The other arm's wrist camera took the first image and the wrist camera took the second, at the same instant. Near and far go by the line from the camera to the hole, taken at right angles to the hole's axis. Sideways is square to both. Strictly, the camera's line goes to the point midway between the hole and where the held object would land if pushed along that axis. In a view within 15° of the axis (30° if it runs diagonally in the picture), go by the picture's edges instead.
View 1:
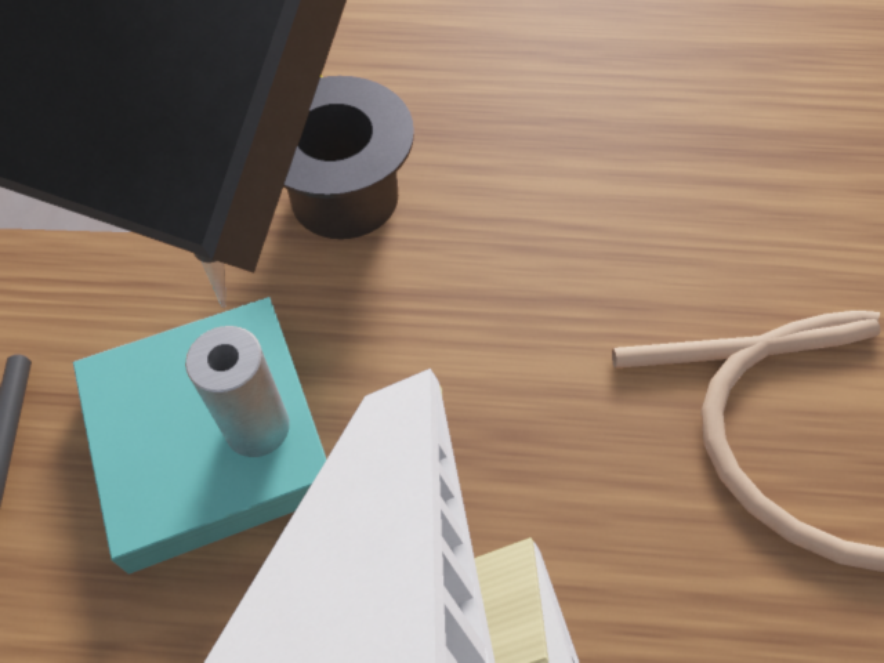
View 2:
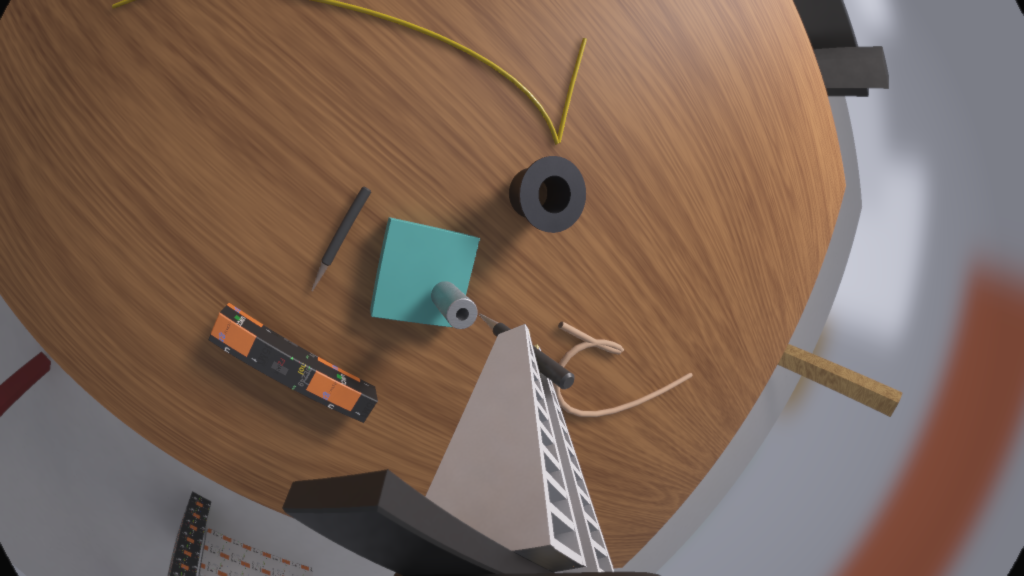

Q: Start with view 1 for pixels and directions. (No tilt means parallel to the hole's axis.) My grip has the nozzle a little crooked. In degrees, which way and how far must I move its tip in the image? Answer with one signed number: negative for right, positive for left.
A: -5.9°
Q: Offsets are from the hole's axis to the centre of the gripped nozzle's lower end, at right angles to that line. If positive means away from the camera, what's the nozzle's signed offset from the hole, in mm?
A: +4.2 mm
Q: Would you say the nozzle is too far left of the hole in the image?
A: No
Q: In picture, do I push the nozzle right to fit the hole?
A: No
